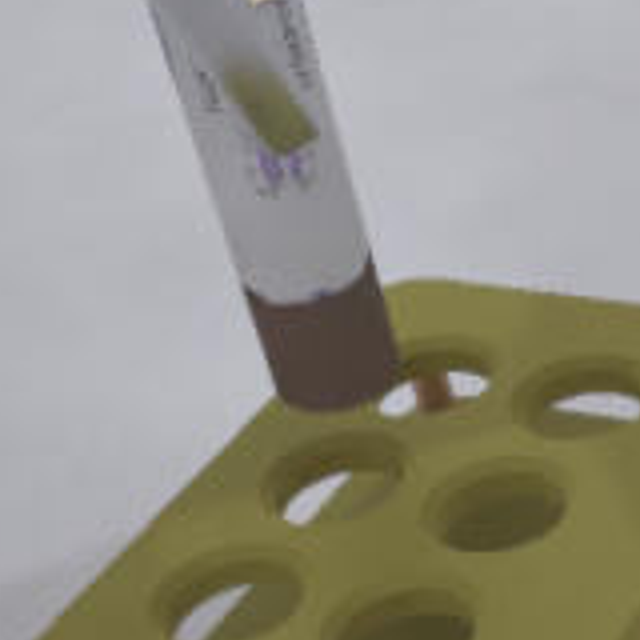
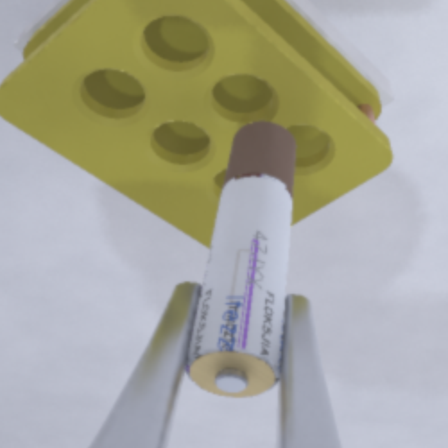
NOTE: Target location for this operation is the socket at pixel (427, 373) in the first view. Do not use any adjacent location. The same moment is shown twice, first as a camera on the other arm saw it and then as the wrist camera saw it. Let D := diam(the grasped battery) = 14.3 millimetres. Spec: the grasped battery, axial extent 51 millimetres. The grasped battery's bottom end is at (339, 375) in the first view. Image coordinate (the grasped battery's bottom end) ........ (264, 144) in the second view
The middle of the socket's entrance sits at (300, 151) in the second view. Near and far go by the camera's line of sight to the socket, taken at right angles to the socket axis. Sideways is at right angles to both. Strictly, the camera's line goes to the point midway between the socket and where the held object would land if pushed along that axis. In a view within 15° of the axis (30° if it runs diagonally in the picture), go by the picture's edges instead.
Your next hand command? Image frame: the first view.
Swing the grasped battery's tail end 4 deg away from the camera, pivoting on its tip. Move the grasped battery 10 mm right and 10 mm away from the camera. Then guide it straight in.
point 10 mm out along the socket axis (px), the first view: (409, 305)
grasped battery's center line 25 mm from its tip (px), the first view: (283, 193)
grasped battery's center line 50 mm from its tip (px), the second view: (232, 375)
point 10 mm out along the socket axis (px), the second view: (301, 181)
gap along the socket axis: 9 mm
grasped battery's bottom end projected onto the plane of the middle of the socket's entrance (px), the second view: (265, 116)
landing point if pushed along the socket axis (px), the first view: (358, 440)
